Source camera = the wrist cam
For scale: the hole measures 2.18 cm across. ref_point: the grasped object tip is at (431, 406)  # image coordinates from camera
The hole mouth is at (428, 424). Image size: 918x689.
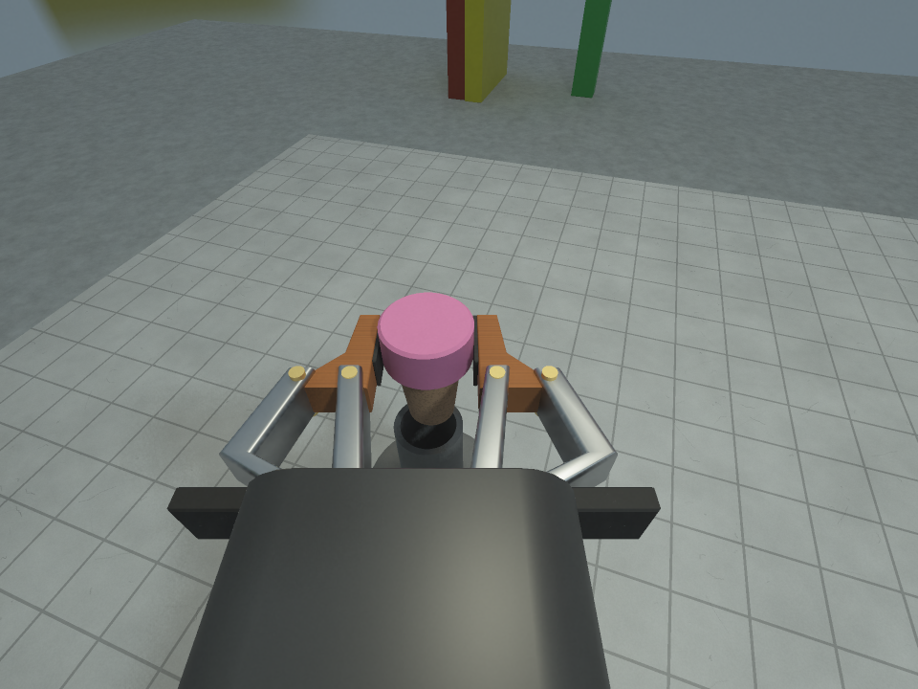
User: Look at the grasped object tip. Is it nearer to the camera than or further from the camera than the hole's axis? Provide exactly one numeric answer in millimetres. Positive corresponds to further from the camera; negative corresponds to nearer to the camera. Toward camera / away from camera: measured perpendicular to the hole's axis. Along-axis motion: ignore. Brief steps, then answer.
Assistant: Tip at (431, 406), hole at (428, 424)
Gap along the axis ≈ 9.0 mm
Pushed straight in, it lands at (433, 420)
Its miss has a component of 3.7 px further from the camera
Scale that way ≈ 2.15 px/mm
Offset = 3.7 / 2.15 = 1.7 mm
So: 1.7
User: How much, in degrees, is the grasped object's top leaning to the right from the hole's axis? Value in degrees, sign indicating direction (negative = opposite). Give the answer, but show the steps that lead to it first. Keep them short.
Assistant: Tip at (431, 406)
30 mm back along its center line: (427, 351)
If it were straight, that would be at (427, 351)
The difference has a component of 0.7 px to the right
At about 3.06 px/mm, that's 0.7 / 3.06 = 0.2 mm
Its top leans asin(0.2 / 30) = 0° that way
So: 0
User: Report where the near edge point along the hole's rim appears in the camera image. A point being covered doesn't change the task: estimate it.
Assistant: (430, 448)
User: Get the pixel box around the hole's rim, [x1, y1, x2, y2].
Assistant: [400, 401, 456, 449]
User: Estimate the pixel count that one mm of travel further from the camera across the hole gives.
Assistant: 2.2
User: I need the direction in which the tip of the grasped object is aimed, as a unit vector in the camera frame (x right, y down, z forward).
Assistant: [0.00, 0.70, 0.72]
